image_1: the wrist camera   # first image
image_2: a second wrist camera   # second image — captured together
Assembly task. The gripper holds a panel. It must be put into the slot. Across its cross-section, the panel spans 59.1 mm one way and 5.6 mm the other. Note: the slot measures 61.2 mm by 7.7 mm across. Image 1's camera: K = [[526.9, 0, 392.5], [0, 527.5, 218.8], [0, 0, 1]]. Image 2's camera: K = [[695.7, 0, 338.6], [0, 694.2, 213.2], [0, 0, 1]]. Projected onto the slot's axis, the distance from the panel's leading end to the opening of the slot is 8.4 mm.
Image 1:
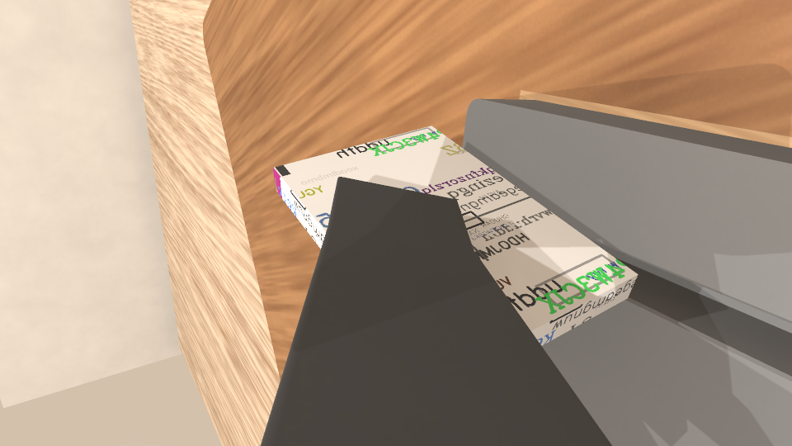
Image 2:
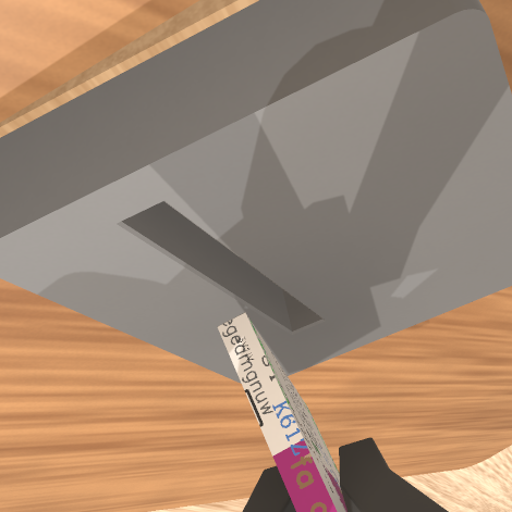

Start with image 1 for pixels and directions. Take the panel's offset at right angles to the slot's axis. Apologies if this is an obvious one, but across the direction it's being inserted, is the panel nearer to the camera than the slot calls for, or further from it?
further
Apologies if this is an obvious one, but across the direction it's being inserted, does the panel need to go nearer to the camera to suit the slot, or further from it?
nearer
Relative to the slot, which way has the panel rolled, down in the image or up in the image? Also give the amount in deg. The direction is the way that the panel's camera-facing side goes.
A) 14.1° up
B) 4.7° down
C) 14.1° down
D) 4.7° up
C
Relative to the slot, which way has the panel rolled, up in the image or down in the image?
Down
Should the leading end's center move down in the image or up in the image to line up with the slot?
Down
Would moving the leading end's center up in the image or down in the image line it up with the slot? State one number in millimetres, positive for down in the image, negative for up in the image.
21.2
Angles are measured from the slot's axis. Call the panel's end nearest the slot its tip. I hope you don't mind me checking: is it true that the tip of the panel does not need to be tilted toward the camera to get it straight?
Yes
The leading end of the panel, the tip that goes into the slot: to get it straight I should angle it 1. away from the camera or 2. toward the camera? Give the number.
1
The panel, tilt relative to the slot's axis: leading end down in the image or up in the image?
Up
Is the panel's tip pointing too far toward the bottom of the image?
No
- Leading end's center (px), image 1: (514, 197)
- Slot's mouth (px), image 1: (643, 284)
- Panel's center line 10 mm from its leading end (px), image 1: (476, 211)
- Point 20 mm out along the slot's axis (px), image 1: (571, 306)
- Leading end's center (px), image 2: (269, 372)
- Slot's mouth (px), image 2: (241, 281)
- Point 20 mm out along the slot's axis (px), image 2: (261, 381)
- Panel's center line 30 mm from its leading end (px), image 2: (330, 504)
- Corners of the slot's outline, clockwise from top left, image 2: (121, 223), (163, 203), (323, 321), (292, 333)
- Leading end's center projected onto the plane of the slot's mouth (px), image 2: (262, 337)
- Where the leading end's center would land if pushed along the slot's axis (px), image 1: (542, 194)
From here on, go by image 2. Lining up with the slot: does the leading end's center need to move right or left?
Left
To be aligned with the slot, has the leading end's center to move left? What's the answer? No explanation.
Yes
